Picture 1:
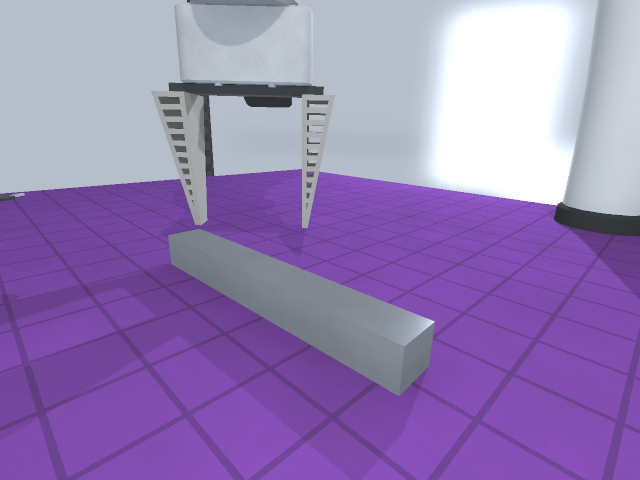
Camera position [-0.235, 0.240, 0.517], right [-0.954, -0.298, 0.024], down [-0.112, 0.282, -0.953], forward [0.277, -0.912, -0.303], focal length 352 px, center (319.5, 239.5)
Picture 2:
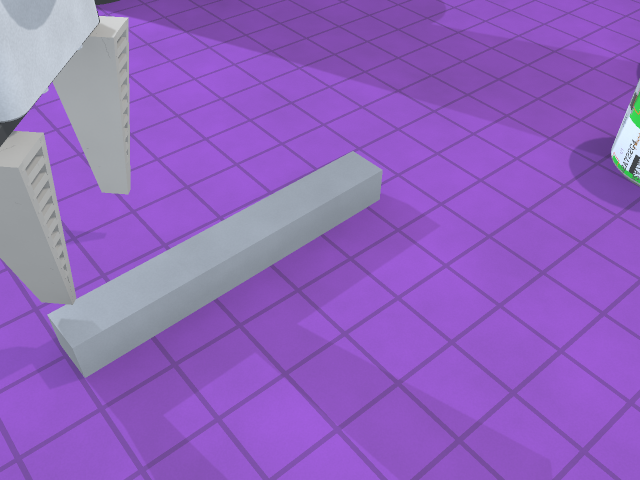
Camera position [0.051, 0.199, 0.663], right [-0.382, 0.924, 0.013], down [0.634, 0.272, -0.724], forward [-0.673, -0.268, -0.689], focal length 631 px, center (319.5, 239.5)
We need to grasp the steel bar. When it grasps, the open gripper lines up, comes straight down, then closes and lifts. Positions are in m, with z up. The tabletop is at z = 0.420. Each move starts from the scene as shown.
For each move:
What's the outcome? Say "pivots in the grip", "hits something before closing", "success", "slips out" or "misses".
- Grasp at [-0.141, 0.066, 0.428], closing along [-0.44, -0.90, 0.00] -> success
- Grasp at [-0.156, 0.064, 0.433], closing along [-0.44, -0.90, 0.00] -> success
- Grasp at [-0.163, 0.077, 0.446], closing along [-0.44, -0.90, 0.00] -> misses
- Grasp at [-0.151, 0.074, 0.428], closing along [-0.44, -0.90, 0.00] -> success
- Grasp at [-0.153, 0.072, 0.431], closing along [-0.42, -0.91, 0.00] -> success
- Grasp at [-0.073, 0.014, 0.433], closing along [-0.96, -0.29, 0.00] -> slips out
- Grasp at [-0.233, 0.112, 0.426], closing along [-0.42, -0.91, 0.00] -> pivots in the grip
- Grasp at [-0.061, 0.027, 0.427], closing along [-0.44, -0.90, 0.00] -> pivots in the grip
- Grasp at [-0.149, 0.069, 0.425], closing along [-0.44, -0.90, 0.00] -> success
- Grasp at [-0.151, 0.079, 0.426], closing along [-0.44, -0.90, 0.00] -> success
